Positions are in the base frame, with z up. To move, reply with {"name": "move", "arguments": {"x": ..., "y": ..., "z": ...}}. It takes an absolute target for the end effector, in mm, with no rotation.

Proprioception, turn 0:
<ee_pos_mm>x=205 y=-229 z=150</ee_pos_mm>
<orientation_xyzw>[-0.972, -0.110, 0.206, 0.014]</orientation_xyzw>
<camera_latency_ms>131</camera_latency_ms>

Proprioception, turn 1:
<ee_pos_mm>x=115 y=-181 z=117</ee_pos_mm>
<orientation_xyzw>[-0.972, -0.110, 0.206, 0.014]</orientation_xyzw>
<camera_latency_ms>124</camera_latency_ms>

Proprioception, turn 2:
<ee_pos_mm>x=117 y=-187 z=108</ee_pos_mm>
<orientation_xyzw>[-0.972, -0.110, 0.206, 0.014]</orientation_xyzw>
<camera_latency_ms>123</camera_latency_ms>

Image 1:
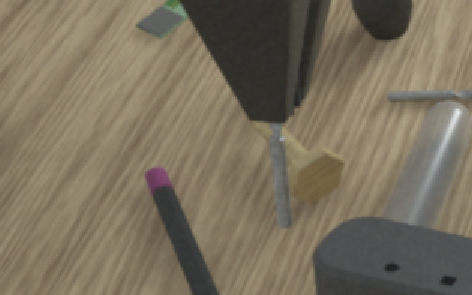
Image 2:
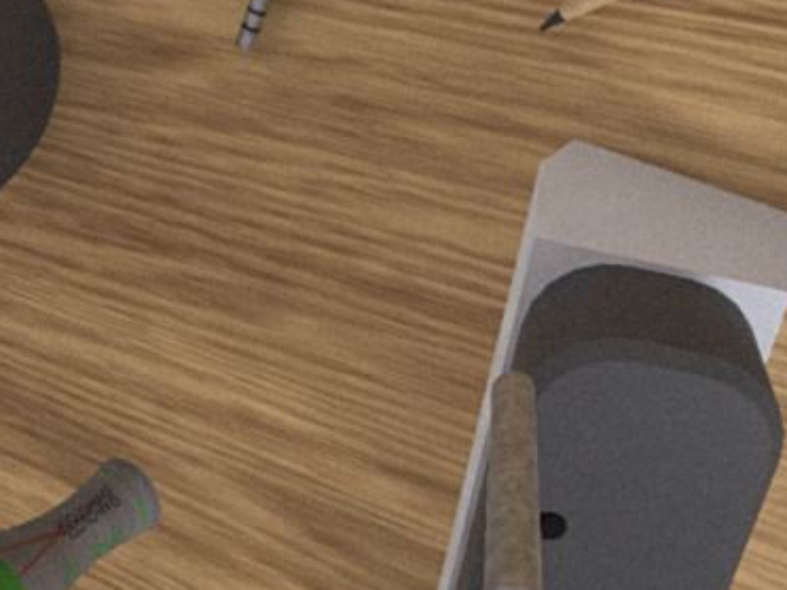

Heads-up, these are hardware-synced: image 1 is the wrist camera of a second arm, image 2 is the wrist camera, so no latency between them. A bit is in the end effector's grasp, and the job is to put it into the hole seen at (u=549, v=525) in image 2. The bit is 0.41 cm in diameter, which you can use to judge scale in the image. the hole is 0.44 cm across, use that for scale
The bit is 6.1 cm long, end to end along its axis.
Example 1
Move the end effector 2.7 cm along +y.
{"name": "move", "arguments": {"x": 117, "y": -160, "z": 108}}
